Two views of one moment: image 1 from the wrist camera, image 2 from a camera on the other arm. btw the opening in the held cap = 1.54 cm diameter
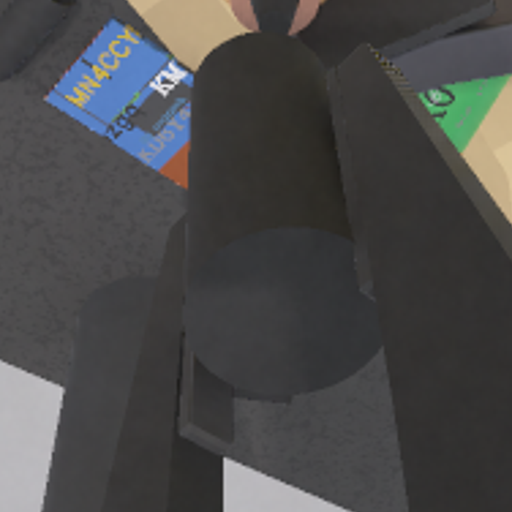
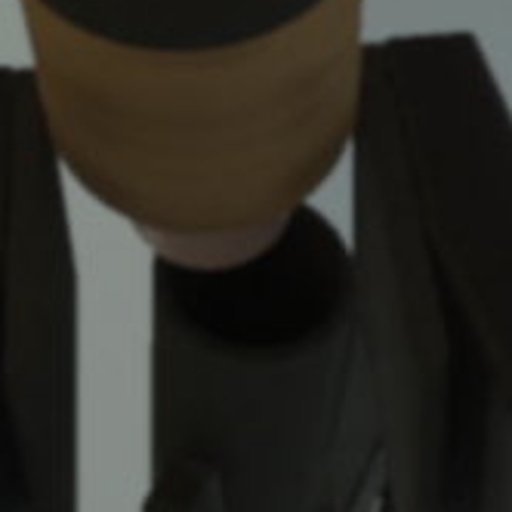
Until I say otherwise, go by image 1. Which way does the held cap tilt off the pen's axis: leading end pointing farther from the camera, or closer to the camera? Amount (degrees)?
6° farther
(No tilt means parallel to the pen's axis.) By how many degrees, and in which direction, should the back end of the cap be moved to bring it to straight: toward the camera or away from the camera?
6°, away from the camera
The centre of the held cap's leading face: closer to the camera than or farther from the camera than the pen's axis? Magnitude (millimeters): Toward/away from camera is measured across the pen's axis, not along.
4.1 mm farther
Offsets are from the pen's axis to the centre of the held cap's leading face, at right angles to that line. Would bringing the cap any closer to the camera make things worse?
No
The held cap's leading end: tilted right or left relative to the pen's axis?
left
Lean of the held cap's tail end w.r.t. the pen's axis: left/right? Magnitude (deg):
4° right
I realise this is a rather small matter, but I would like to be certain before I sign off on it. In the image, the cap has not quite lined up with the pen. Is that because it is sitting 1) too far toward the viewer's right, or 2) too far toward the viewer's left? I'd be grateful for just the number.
2
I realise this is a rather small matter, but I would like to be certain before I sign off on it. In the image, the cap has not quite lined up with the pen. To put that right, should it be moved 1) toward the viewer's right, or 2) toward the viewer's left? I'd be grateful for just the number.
1
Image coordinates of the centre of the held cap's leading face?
(260, 96)
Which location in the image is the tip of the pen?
(274, 25)
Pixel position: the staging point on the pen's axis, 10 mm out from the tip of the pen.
(274, 61)
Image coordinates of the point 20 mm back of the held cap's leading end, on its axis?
(270, 175)
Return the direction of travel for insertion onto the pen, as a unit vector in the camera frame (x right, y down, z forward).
[0.03, -0.56, 0.83]
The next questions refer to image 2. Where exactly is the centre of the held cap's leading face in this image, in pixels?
(252, 268)
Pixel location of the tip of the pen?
(211, 242)
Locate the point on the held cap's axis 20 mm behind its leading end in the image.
(242, 376)
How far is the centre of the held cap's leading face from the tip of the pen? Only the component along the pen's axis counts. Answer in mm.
11.7 mm
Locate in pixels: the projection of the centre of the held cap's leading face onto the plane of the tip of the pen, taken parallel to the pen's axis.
(250, 207)
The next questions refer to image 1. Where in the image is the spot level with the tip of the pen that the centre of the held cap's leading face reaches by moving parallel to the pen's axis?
(261, 52)
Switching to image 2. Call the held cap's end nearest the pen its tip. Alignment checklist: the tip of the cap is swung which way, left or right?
right
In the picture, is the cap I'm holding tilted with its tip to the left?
No
